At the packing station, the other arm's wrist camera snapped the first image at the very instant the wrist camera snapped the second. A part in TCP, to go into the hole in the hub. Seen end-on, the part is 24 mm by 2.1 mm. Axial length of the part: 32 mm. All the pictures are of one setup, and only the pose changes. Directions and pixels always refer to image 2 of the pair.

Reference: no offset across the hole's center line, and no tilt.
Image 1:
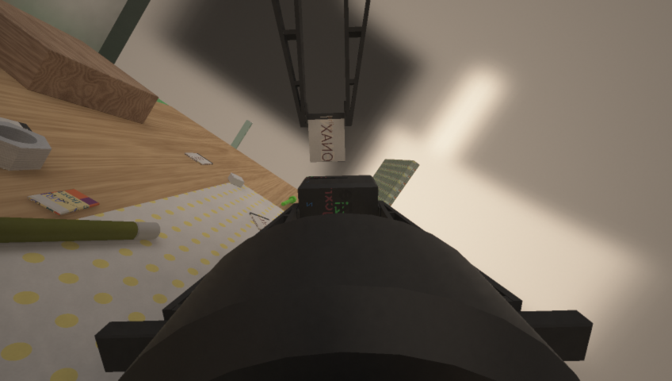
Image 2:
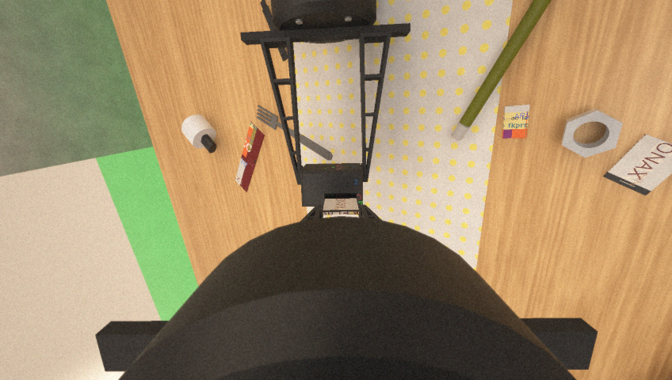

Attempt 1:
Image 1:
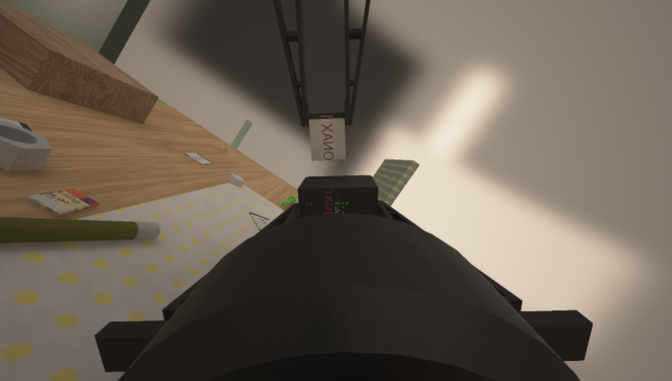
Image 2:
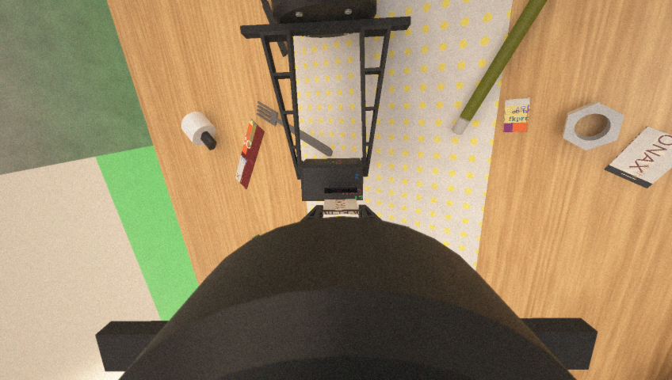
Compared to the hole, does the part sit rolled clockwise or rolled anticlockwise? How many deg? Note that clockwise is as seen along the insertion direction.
0 deg
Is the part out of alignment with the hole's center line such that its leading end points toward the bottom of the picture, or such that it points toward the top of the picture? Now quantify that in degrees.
Down, 2 deg

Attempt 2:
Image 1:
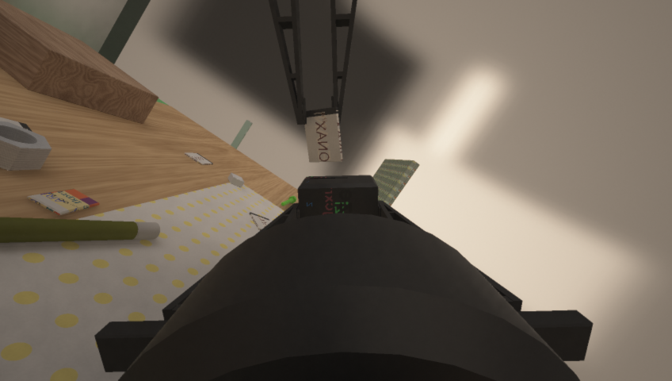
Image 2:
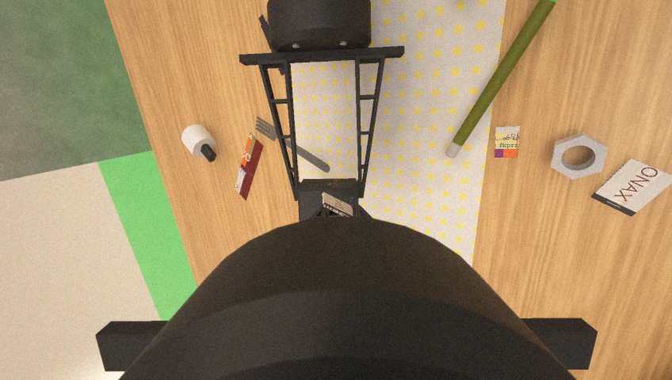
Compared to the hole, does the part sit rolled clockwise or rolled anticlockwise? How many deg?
Clockwise, 29 deg
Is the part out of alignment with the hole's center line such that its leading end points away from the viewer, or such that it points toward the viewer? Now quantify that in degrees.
0 deg

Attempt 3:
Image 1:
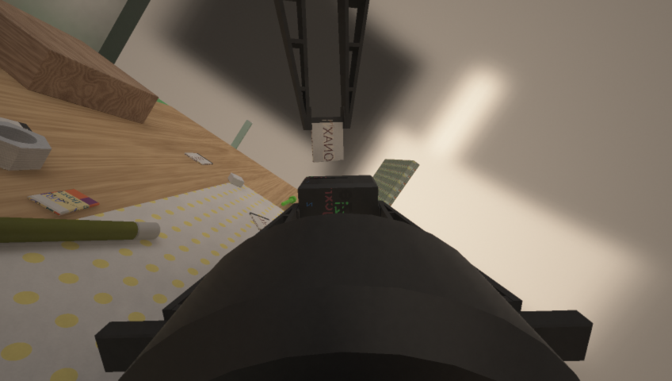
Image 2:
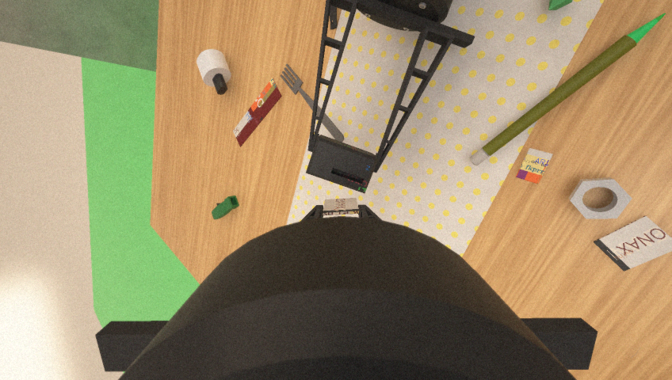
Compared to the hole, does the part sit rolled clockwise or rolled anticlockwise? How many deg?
Anticlockwise, 23 deg
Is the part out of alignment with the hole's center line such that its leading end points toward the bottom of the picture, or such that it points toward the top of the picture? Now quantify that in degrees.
0 deg

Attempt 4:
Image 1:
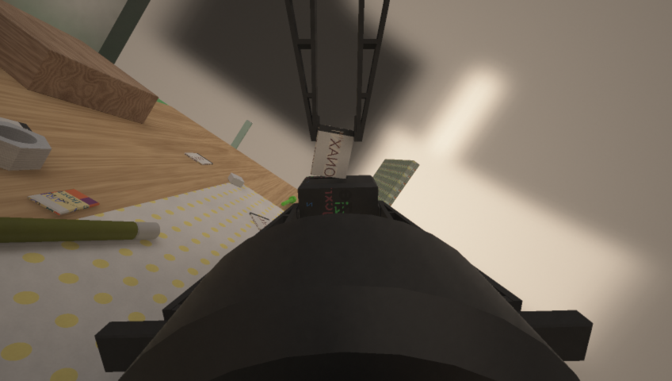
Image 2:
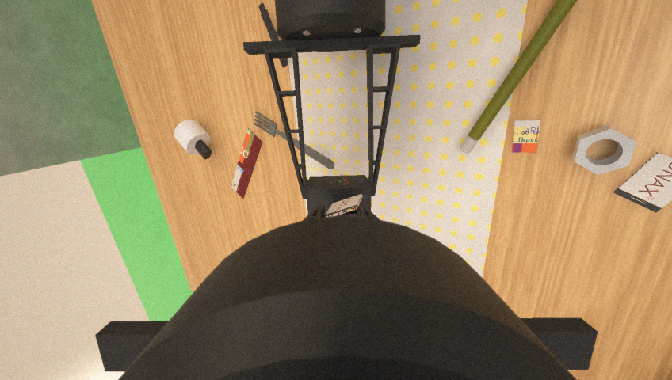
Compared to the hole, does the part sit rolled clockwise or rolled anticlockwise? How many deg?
Anticlockwise, 21 deg
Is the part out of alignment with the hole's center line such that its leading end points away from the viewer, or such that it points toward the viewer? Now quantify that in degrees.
Away, 3 deg

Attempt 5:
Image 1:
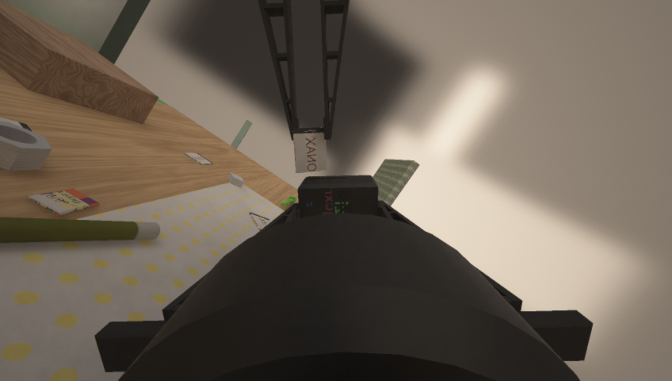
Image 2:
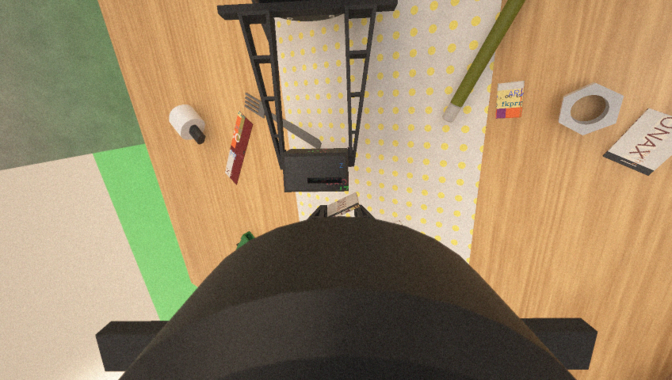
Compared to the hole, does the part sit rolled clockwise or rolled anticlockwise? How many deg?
Anticlockwise, 25 deg
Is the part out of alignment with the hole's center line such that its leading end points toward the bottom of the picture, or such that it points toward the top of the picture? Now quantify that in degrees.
0 deg
